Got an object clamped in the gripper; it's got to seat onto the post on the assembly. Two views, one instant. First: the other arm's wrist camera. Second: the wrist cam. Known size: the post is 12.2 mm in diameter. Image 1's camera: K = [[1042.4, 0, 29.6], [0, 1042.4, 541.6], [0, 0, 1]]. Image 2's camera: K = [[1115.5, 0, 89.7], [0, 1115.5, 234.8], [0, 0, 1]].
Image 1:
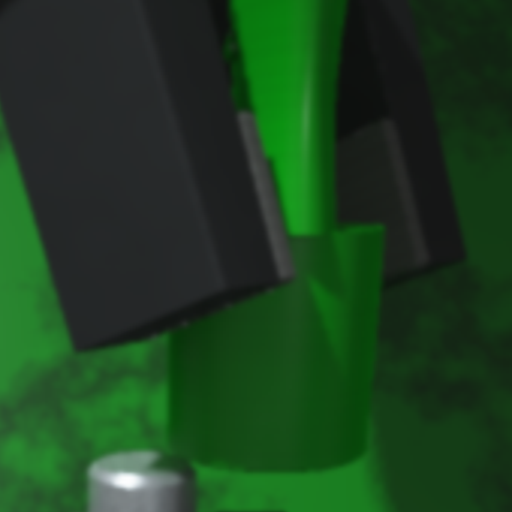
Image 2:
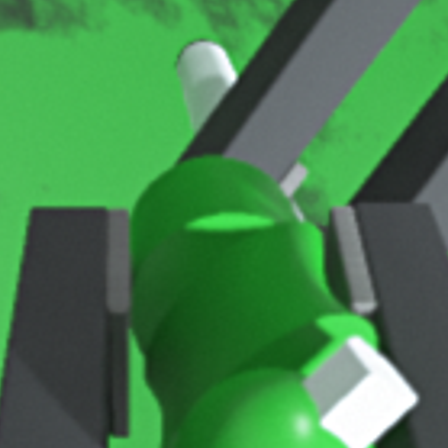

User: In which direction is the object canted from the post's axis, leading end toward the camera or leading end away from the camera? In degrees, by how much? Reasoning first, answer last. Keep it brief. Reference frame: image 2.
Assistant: If it were straight, the object would be seen about 20° from end-on
It's seen about 20° from end-on
Its rear end leans 20 - 20 = 0°
Answer: 0°
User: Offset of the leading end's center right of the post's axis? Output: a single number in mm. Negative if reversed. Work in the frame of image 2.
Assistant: -7.2
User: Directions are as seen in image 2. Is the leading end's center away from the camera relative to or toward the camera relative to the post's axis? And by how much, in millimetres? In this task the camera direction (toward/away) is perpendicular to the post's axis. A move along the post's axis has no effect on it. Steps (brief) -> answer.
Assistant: Image 2: leading end at [211, 238], post at [289, 296]
Image 1: leading end at [264, 447], post at [143, 463]
Let g be the gap along the axis, d the offset away from image 2's camera, and s the offset to the right in image 2
s ≈ -7.2 mm
In image 2 it looks -10.3 mm out along the axis: 0.4 g + 0.91 d + 0.06 s = -10.3
In image 1 it looks 1.9 mm out along the axis: 0.97 g + 0.11 d - 0.23 s = 1.9
Solving: g = 1.6 mm, d = -11.5 mm
Answer: toward, 11.5 mm
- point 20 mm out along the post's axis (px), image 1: [145, 280]
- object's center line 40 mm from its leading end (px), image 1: [283, 53]
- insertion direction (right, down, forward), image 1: [0.02, 0.94, 0.33]
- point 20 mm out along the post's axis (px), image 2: [314, 363]
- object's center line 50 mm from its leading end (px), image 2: [262, 432]
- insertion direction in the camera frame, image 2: [0.03, -0.33, 0.94]
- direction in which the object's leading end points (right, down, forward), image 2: [0.02, -0.33, 0.94]
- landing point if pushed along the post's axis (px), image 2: [210, 234]
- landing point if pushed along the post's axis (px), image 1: [263, 460]
